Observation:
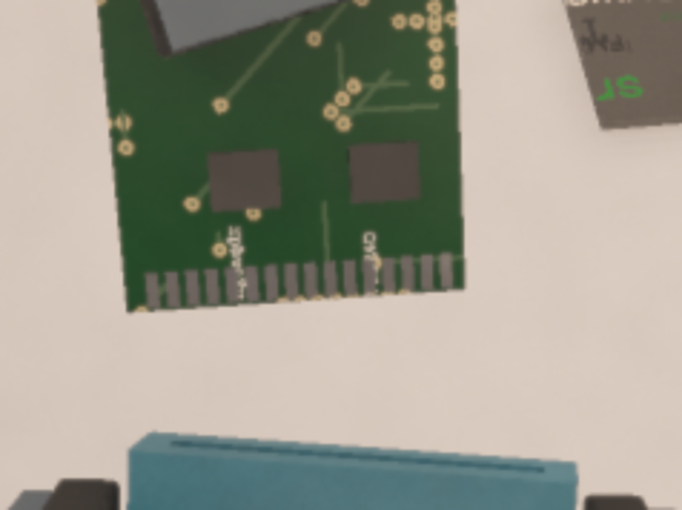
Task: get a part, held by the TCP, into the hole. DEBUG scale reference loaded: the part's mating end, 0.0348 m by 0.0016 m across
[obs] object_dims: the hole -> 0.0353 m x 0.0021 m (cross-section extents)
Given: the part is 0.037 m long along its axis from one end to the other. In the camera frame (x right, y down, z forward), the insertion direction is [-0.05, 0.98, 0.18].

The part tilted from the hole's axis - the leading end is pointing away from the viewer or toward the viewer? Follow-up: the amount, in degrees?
away, 4.8 deg
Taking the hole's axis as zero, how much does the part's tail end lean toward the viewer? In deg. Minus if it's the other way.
4.8
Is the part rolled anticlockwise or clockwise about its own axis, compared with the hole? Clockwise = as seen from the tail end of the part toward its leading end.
anticlockwise
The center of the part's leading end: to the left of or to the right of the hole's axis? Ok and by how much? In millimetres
left, 6.3 mm
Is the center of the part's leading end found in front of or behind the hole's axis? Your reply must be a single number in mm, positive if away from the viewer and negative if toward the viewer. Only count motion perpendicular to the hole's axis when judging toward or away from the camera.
17.2
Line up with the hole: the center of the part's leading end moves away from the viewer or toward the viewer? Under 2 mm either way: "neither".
toward
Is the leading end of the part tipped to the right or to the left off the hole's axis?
right
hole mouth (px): [355, 456]
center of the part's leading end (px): [298, 300]
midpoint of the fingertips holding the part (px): [280, 23]
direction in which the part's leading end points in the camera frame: [0.04, 0.96, 0.27]
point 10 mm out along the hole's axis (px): [360, 351]
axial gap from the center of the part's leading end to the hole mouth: 12.1 mm
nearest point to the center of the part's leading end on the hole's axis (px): [361, 328]
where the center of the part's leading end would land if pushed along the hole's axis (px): [293, 415]
